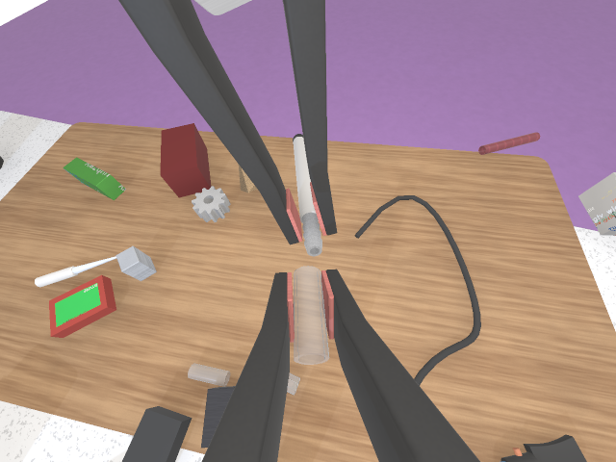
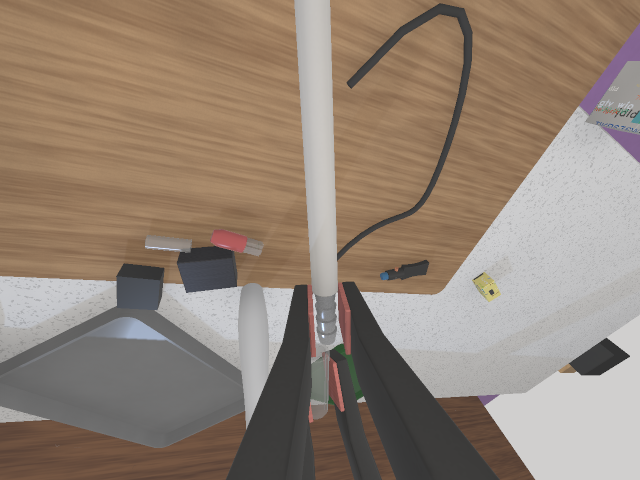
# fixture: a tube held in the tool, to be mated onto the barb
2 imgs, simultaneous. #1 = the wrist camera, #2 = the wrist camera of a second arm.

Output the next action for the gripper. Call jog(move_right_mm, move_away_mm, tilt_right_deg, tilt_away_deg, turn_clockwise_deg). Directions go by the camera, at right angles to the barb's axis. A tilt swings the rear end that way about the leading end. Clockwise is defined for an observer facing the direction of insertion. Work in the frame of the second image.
jog(4.6, -3.0, 3, -3, 0)
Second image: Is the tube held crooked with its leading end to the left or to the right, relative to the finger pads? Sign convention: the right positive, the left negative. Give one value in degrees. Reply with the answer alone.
2
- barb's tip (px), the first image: (314, 251)
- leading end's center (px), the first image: (307, 273)
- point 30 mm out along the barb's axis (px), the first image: (324, 320)
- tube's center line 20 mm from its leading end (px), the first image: (309, 323)
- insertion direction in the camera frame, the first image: [-0.07, -0.67, 0.74]
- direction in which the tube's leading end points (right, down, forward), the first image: [-0.04, -0.71, 0.70]
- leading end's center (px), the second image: (315, 351)
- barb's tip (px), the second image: (327, 339)
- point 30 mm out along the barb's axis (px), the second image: (329, 399)
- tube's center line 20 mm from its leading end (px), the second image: (315, 388)
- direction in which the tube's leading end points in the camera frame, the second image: [0.00, -0.94, -0.34]
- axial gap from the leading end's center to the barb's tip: 0.78 cm
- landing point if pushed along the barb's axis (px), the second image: (314, 335)
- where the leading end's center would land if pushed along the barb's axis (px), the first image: (305, 258)
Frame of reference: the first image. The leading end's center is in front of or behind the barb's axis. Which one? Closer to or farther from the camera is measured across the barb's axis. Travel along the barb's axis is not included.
behind
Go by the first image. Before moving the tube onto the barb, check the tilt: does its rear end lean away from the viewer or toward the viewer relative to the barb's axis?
away
